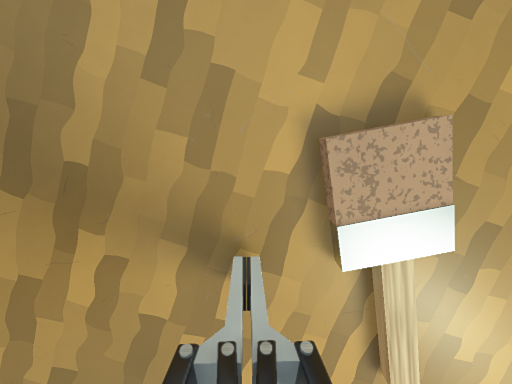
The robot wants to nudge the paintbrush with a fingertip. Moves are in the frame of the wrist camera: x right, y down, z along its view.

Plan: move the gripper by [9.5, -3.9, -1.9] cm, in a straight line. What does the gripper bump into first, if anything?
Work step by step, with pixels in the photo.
Path of the gripper's tip: [246, 270] to [439, 202]
Height above the table: 0.5 cm to 1.8 cm
After 4.5 cm, a finger hits the paintbrush at [338, 232].
Answer: The paintbrush
